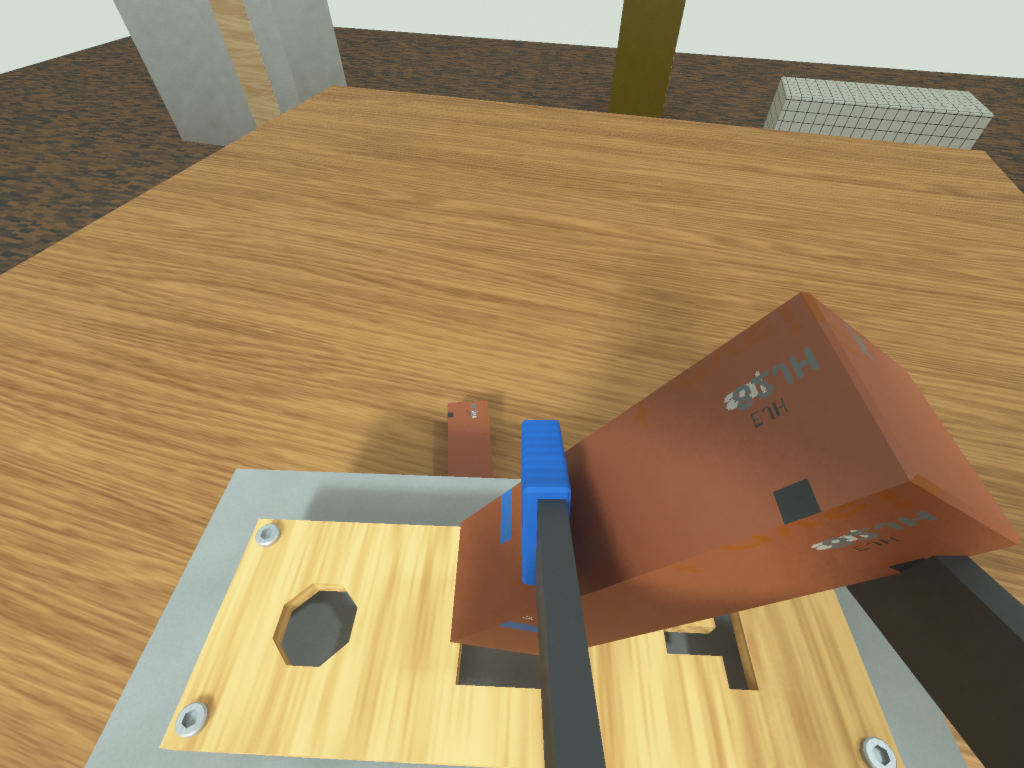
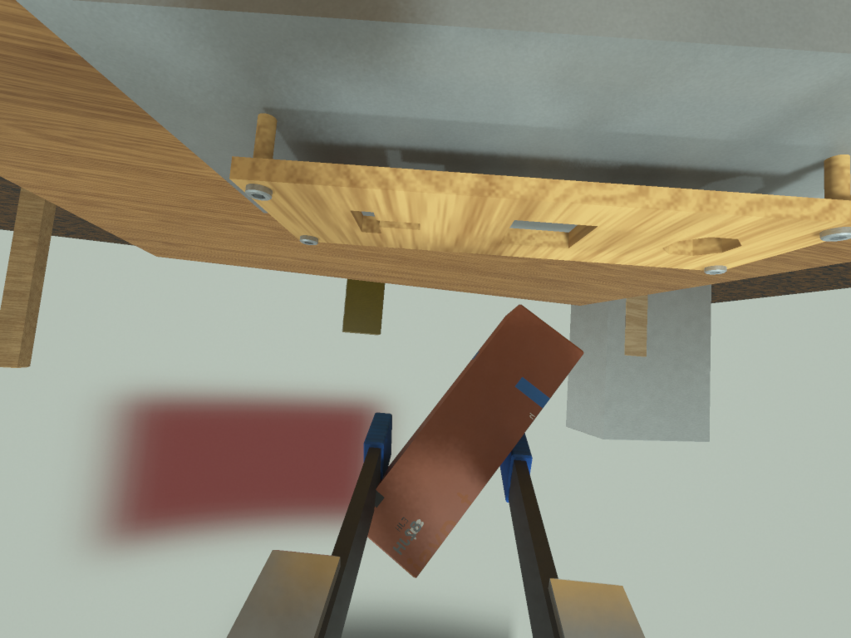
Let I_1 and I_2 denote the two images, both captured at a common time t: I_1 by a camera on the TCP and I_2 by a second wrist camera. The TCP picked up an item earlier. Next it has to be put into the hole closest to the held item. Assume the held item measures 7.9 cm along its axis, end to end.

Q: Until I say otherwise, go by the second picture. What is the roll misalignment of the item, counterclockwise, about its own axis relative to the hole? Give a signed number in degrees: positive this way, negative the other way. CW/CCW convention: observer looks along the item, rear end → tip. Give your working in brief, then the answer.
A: Across its tip, its midline runs from [514, 310] to [570, 352]
Matched to the hole, that would run from [514, 310] to [569, 352]
So it's rolled about 2° counterclockwise
Answer: +2
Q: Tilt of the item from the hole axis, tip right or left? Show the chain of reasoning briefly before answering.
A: Tip at [541, 331]
50 mm back along its center line: [446, 456]
If it were straight, that would be at [534, 490]
The difference has a component of 86.9 px left
At about 3.25 px/mm, that's 86.9 / 3.25 = 26.7 mm
Its rear end leans asin(26.7 / 50) = 32° that way, so its tip points right
Answer: Right
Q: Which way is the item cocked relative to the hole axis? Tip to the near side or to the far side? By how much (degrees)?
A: Far side, 12 deg
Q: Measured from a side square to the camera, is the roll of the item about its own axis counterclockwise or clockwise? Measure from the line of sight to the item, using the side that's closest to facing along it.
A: Clockwise
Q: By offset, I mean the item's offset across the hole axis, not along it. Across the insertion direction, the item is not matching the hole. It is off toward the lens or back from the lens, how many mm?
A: Back from the lens, 0.7 mm.
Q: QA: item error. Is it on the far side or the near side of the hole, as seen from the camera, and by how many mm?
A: Far side, 0.7 mm
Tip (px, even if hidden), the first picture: [502, 588]
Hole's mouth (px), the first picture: [508, 631]
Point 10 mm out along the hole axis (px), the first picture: [508, 620]
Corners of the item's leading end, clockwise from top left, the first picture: [461, 526], [542, 548], [545, 653], [451, 639]
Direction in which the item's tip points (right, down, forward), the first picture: [-0.56, 0.52, 0.65]
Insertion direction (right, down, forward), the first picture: [0.00, 0.67, 0.74]
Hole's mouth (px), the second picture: [543, 235]
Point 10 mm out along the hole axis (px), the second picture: [542, 265]
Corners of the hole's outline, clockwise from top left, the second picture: [514, 220], [598, 226], [568, 248], [499, 243]
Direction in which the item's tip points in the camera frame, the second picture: [0.62, -0.78, 0.09]
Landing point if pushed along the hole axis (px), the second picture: [546, 236]
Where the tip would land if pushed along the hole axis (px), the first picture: [504, 629]
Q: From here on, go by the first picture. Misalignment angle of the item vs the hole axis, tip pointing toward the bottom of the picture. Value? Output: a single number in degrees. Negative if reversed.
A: -3
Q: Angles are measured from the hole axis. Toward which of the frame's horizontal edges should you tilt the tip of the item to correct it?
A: Toward the bottom edge
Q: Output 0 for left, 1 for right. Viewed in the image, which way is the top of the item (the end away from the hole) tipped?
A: 1
